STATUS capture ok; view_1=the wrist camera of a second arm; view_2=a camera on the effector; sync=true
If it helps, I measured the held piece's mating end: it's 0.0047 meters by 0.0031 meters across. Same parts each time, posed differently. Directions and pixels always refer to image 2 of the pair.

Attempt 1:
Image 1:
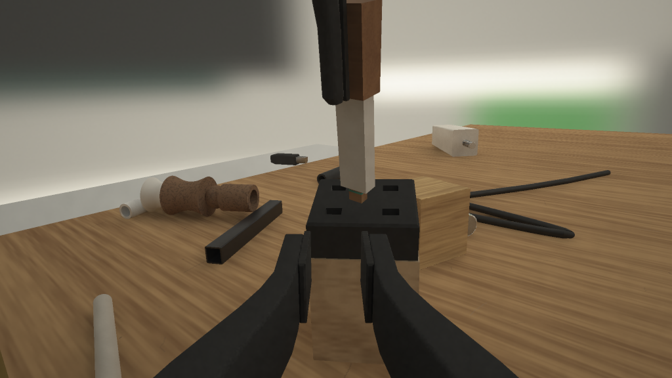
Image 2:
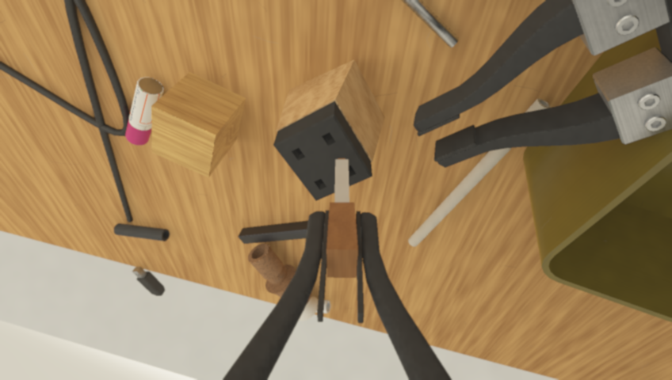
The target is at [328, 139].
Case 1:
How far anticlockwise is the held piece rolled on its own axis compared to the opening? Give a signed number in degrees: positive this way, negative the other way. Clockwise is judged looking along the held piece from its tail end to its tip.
-30

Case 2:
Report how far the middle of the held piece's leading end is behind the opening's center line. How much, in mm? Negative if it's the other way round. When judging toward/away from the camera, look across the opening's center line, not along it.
8

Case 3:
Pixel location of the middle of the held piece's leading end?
[341, 163]

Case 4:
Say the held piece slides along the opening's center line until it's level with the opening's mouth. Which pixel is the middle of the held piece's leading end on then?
[341, 156]

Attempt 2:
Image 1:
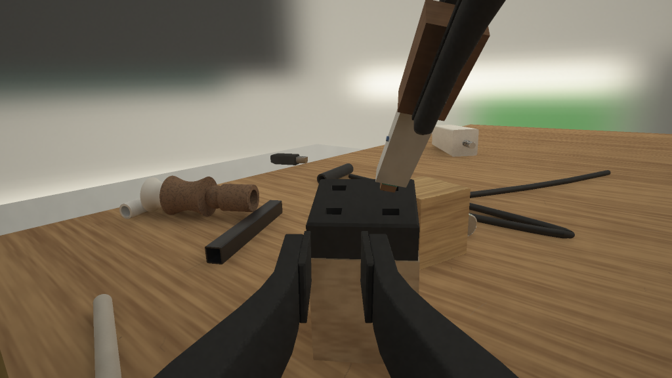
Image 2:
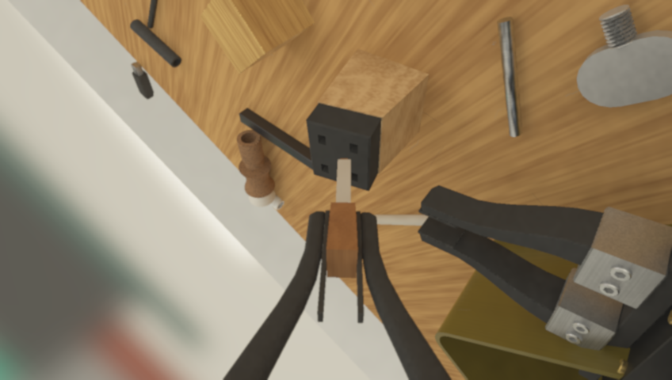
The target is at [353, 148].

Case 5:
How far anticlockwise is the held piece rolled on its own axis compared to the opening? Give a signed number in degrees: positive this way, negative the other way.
0

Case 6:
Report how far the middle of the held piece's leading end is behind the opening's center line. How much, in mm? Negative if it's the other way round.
1

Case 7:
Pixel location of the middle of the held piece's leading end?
[344, 162]

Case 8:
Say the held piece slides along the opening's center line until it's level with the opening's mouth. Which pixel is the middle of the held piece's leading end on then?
[351, 149]

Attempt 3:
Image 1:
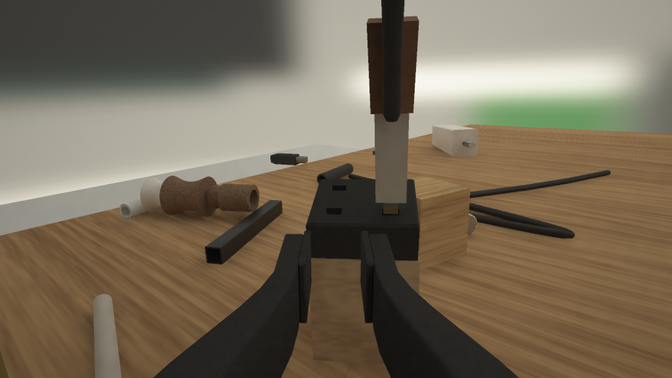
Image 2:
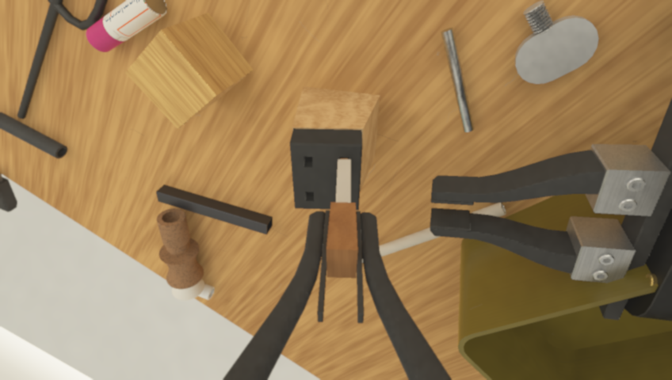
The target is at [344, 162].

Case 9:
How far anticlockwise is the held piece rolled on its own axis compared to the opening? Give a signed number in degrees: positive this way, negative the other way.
0

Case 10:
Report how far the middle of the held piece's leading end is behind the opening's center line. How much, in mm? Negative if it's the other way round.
0

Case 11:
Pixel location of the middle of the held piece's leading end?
[344, 162]

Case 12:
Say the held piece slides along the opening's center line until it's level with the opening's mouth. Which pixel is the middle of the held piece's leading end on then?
[344, 162]

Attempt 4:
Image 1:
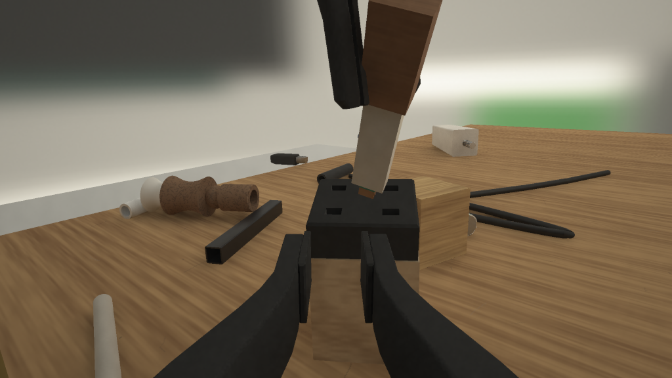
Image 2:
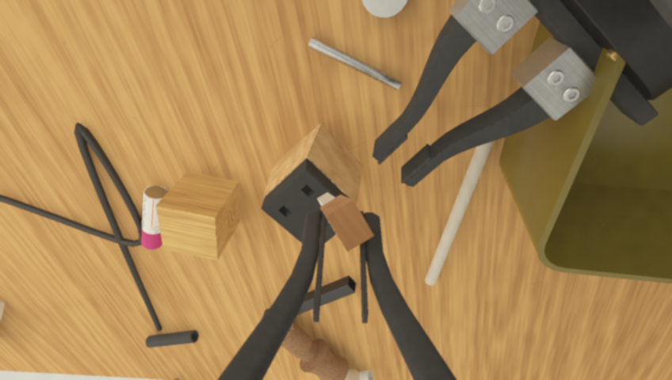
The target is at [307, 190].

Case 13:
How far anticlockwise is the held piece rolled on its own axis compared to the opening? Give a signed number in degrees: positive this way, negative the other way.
-15

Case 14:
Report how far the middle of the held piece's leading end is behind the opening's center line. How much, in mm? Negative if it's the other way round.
1

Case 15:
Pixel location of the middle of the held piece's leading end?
[326, 203]

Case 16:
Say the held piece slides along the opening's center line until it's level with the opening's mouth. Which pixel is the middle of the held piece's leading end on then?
[326, 194]

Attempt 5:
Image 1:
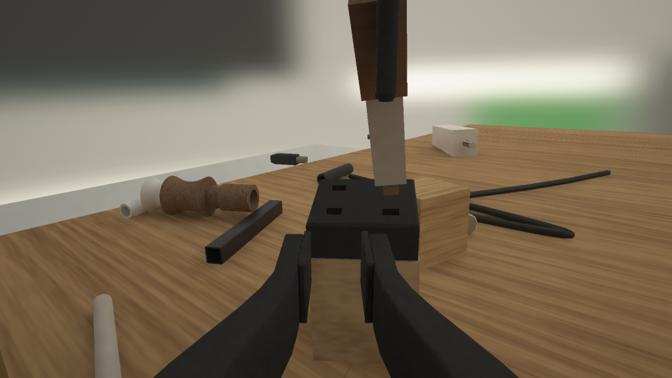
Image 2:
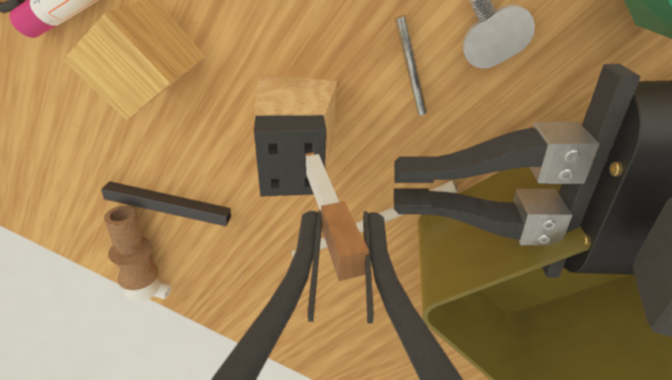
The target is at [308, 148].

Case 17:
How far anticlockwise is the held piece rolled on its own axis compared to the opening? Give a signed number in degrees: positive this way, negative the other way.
2

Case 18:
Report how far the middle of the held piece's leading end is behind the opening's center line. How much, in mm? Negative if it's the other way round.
0

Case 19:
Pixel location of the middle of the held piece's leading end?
[309, 157]

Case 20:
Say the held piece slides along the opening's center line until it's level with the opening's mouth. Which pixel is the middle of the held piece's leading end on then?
[308, 148]

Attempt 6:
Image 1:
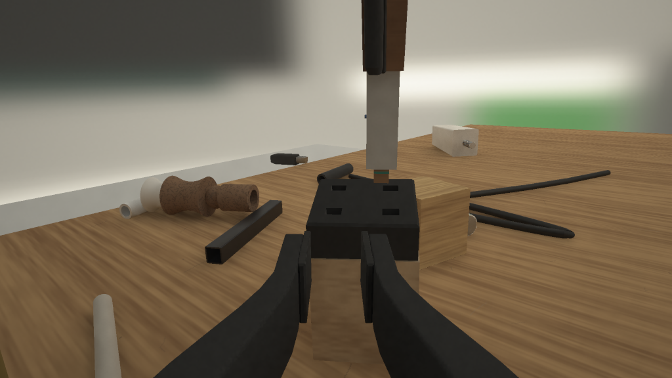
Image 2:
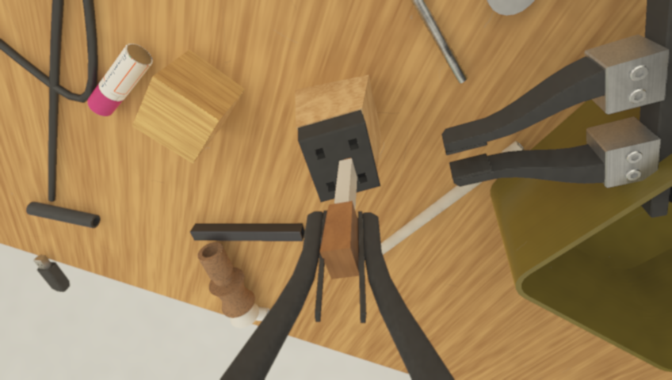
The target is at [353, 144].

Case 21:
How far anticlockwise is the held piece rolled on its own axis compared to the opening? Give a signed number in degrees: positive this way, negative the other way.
0

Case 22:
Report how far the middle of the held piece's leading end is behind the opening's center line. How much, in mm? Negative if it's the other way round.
3

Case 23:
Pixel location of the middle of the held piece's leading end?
[348, 163]

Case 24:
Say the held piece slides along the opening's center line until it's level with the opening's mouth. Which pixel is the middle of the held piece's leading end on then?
[346, 152]
